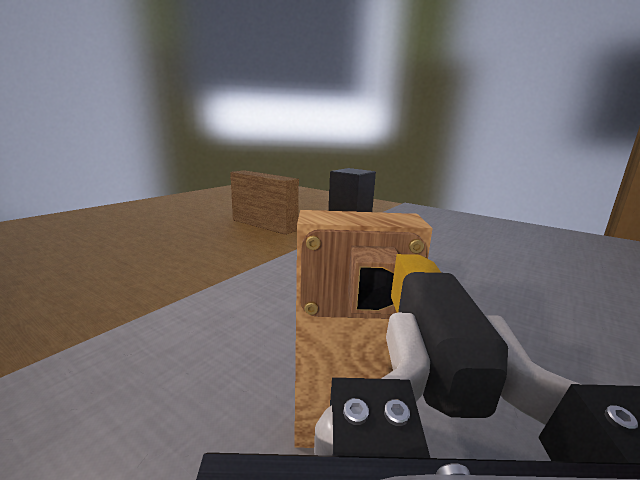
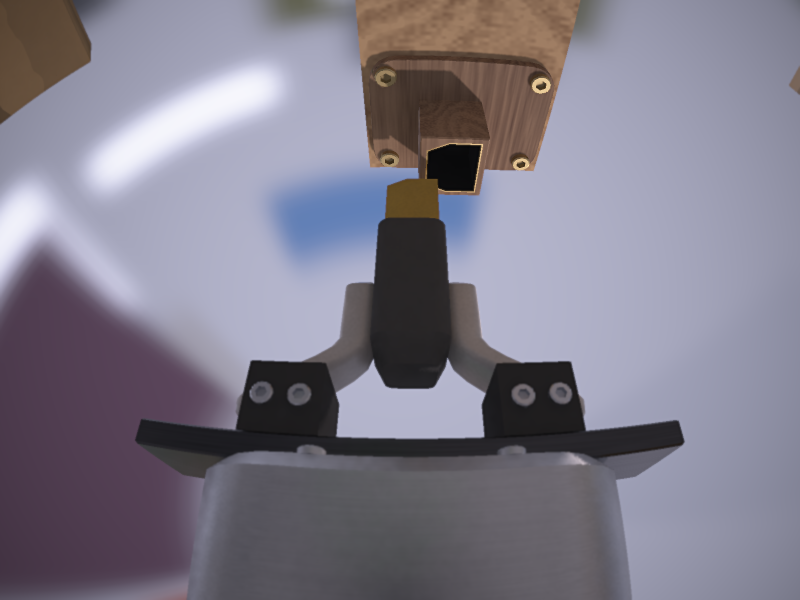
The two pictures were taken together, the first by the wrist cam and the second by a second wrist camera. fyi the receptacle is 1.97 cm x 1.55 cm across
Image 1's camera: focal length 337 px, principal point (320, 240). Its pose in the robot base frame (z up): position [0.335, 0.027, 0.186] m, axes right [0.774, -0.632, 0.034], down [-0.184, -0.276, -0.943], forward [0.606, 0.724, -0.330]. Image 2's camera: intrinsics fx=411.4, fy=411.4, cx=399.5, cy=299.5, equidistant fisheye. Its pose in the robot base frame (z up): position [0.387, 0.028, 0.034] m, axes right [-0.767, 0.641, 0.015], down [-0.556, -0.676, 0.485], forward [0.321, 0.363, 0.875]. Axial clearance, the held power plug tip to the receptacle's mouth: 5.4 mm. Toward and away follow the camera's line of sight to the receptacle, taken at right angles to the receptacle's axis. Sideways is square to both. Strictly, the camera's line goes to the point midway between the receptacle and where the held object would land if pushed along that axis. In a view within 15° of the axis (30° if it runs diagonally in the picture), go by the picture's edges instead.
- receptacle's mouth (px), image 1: (377, 289)
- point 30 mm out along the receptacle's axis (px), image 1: (391, 331)
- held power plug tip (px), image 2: (411, 201)
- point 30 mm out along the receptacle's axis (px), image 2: (459, 247)
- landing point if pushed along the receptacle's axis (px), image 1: (408, 270)
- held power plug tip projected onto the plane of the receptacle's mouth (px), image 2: (411, 188)
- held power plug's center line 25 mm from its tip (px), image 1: (431, 313)
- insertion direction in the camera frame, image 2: [0.01, -0.87, 0.48]
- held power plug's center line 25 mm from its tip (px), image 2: (411, 264)
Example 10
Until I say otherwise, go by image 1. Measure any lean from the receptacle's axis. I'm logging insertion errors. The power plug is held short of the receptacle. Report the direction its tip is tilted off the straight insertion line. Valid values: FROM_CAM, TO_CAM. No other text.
TO_CAM
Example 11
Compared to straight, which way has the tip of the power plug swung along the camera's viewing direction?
Toward the camera
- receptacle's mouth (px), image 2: (452, 168)
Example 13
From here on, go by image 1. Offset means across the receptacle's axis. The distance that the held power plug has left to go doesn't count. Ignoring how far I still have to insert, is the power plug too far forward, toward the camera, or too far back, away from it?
It's too far forward.
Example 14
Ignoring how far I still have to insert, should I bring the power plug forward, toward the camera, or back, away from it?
I should bring it back.
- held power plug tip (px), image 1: (412, 276)
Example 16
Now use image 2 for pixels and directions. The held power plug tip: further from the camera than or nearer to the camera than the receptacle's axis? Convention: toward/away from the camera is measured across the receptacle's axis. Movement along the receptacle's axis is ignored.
further
